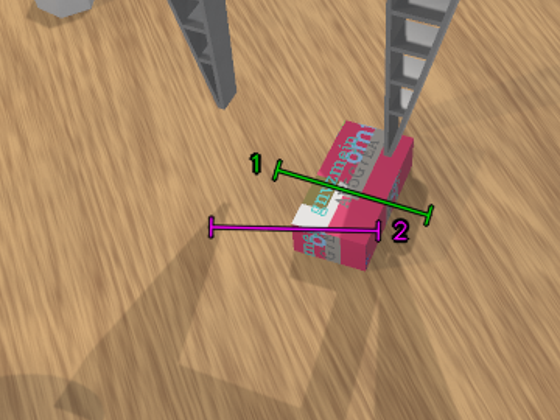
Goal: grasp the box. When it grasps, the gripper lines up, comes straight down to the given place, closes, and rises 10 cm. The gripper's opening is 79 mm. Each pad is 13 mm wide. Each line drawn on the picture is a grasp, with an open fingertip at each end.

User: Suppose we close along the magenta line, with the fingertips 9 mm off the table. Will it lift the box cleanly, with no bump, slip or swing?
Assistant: No
